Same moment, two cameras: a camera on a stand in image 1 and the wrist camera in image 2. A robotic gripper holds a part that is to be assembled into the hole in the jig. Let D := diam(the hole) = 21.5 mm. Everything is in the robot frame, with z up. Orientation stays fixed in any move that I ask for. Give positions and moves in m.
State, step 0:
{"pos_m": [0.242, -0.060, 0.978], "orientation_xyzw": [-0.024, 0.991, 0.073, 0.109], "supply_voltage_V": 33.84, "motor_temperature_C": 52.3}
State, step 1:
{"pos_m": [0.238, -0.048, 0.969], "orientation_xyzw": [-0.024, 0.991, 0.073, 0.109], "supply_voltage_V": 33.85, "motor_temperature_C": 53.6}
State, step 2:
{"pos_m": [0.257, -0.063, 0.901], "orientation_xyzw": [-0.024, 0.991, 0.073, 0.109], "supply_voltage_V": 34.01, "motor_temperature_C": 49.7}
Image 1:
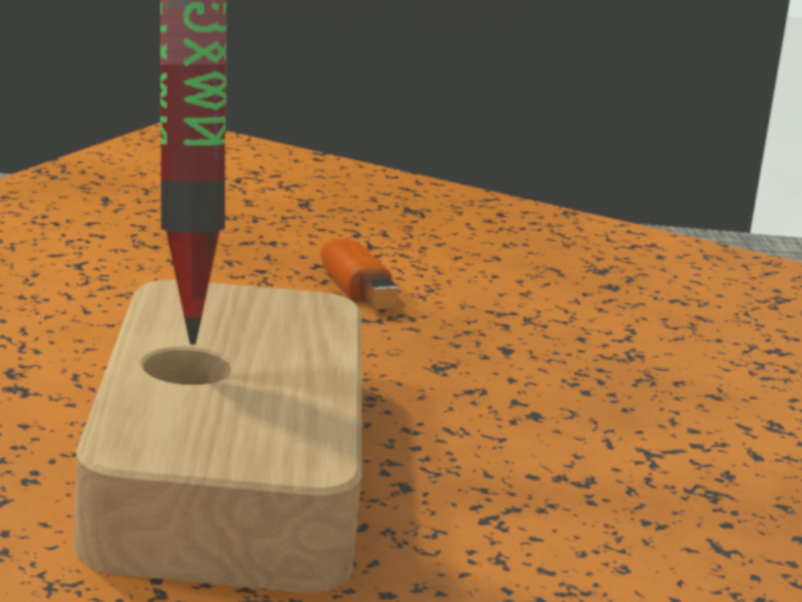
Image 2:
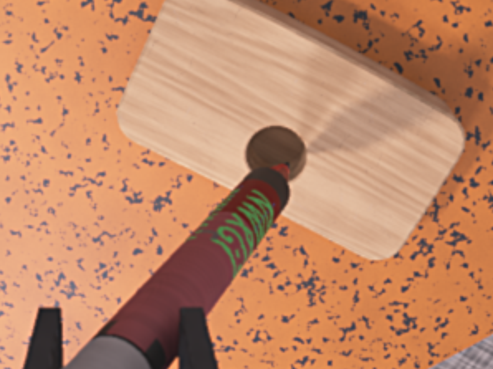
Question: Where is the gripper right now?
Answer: [0.257, -0.063, 0.901]
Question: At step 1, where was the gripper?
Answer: [0.238, -0.048, 0.969]
